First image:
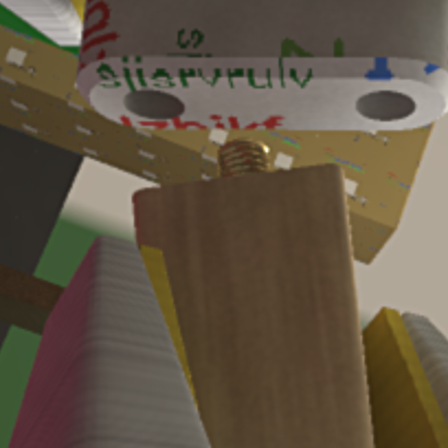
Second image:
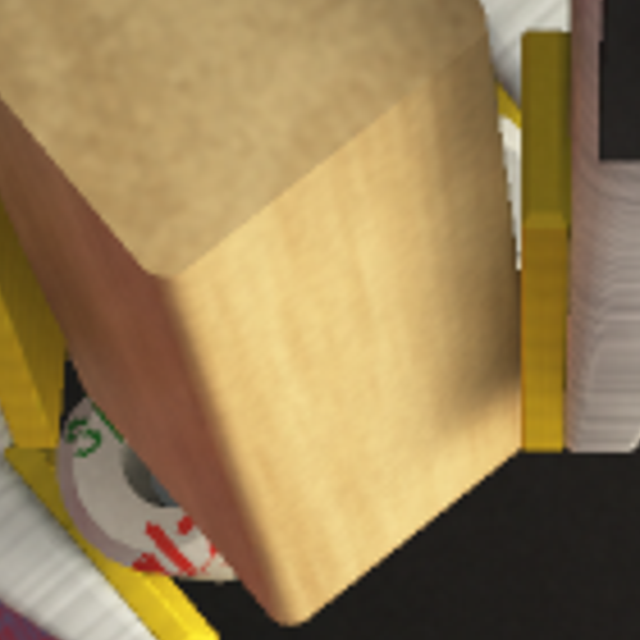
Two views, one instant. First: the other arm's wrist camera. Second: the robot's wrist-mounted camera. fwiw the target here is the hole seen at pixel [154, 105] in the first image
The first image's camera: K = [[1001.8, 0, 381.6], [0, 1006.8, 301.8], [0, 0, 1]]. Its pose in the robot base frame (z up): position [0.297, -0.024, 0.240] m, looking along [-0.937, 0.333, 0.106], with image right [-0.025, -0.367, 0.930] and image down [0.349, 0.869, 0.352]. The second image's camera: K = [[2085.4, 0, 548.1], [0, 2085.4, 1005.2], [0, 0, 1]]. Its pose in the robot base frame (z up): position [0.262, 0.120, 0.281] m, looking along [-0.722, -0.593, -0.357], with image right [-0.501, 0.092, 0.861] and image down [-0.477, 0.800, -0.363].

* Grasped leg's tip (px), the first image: [242, 153]
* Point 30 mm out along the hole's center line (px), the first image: [129, 379]
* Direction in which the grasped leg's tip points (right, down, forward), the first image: [-0.15, -0.86, 0.48]
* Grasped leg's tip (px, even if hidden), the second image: [328, 458]
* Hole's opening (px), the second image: [168, 459]
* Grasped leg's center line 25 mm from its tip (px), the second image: [285, 310]
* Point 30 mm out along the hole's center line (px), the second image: [72, 415]
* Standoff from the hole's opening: 2 mm
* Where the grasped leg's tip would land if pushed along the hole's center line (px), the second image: [331, 460]
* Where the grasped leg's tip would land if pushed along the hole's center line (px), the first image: [243, 136]
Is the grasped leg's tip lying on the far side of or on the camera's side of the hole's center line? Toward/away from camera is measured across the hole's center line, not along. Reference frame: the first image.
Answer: Far side
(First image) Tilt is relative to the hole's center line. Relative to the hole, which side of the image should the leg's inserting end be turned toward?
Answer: Right
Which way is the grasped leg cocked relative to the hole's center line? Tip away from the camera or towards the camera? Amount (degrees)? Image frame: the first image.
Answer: 13° away
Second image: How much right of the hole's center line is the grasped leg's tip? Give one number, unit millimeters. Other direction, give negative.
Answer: 11
